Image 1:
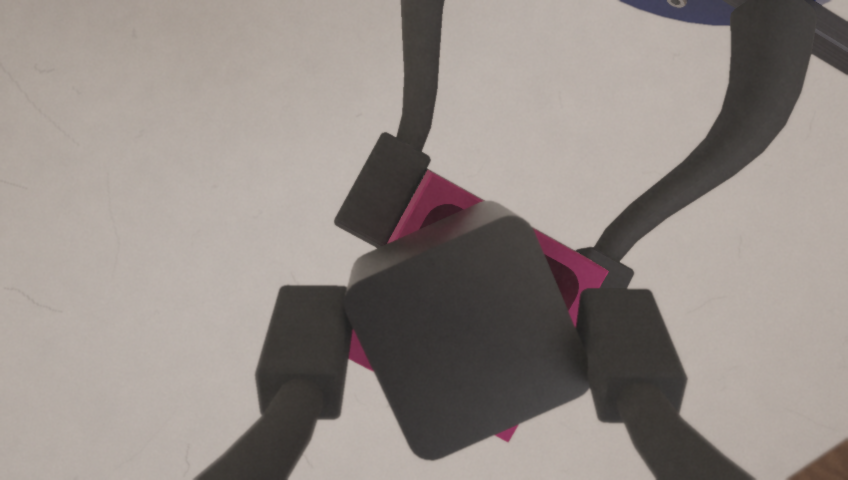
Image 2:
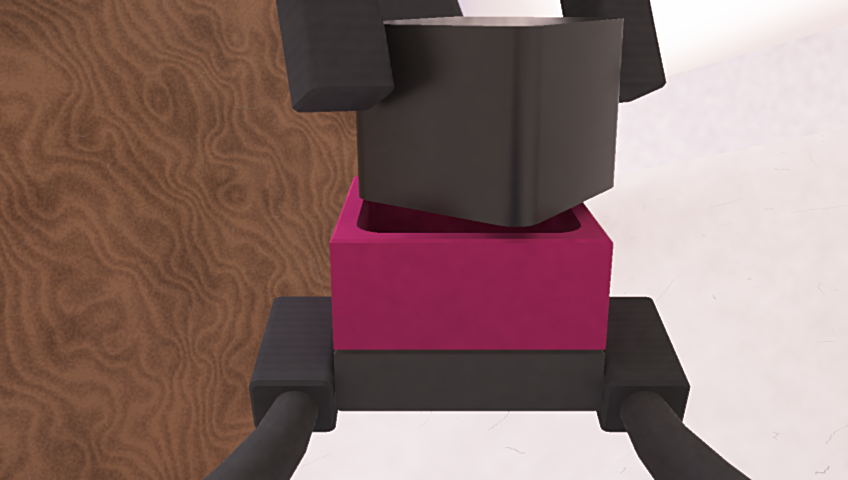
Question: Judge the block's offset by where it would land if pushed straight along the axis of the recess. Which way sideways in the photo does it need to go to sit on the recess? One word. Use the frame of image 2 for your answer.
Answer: left
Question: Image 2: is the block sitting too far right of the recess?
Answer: yes
